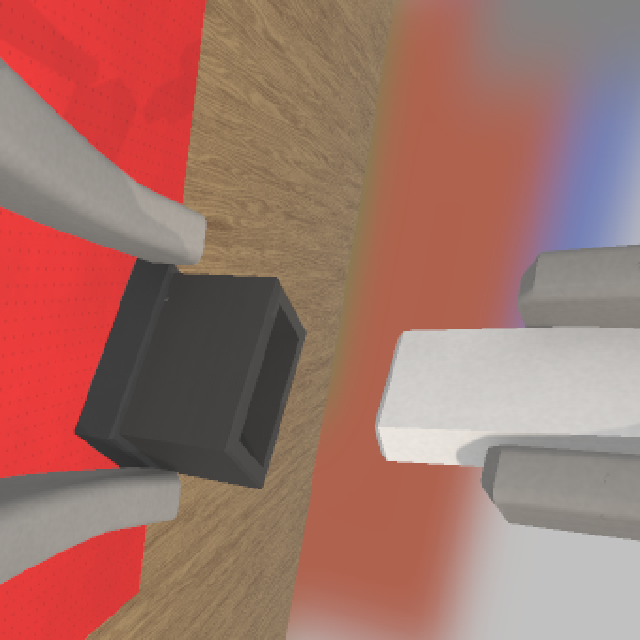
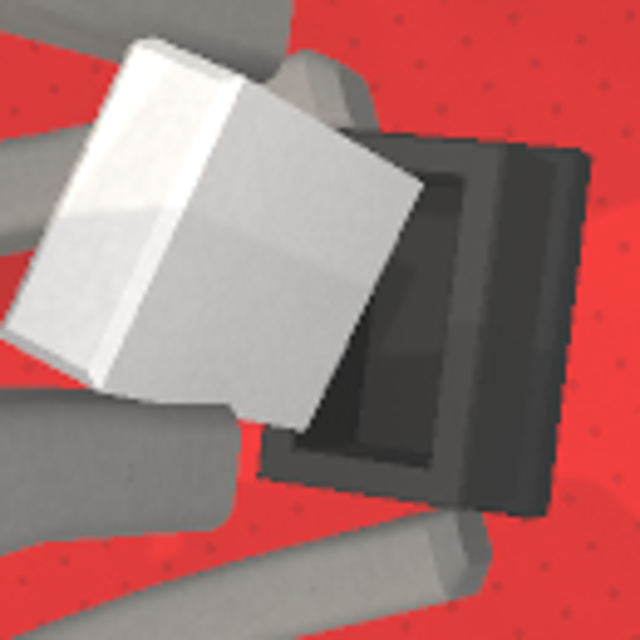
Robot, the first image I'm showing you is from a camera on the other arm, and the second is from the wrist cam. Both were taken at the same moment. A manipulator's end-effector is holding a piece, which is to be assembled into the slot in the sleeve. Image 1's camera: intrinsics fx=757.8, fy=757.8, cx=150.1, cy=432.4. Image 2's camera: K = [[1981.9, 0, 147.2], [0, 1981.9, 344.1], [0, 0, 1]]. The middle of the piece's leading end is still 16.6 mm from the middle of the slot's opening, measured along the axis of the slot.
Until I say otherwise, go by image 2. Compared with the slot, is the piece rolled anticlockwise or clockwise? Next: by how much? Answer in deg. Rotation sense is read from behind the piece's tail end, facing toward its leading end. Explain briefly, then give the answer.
Across its leading end, its midline runs from (270, 399) to (376, 175)
Matched to the slot, that would run from (305, 410) to (341, 166)
So it's rolled about 18° clockwise
So: clockwise, 18°
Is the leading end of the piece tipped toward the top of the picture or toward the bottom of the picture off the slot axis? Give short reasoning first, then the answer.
Leading end at (323, 288)
30 mm back along its center line: (121, 211)
If it were straight, that would be at (139, 263)
The difference has a component of 49.6 px toward the top of the picture
At about 19.35 px/mm, that's 49.6 / 19.35 = 2.6 mm
Its tail end leans asin(2.6 / 30) = 5° that way, so its leading end points toward the bottom of the picture
So: down
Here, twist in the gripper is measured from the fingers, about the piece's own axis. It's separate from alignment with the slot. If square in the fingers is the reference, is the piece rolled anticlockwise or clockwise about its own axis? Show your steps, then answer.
Across its leading end, its midline runs from (270, 399) to (376, 175)
Square in the fingers, that would run from (304, 410) to (341, 166)
So it's rolled about 18° clockwise
So: clockwise
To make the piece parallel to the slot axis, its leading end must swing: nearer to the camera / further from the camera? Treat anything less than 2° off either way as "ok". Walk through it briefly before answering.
If it were straight, the piece would be seen about 19° from end-on
It's seen about 22° from end-on
Its tail end leans 22 - 19 = 3° further from the camera, so its leading end points nearer to the camera
So: further
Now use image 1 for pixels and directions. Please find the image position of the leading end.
(389, 394)
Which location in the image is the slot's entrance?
(271, 386)
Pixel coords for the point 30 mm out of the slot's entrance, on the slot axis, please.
(494, 412)
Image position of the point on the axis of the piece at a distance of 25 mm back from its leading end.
(603, 397)
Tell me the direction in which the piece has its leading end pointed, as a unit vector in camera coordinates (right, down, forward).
[-0.86, -0.04, 0.52]
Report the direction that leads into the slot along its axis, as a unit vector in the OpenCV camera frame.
[-0.85, -0.14, 0.50]
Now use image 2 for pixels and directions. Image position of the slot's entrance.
(377, 314)
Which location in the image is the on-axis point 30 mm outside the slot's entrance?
(231, 298)
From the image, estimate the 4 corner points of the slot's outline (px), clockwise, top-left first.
(325, 162), (466, 174), (430, 469), (291, 449)
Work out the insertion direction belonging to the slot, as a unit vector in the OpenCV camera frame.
[0.40, 0.02, 0.92]
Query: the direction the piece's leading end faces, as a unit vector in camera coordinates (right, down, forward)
[0.43, 0.11, 0.90]
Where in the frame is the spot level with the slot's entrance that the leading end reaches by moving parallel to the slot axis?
(394, 297)
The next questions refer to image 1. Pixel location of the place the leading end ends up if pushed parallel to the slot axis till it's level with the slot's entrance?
(275, 381)
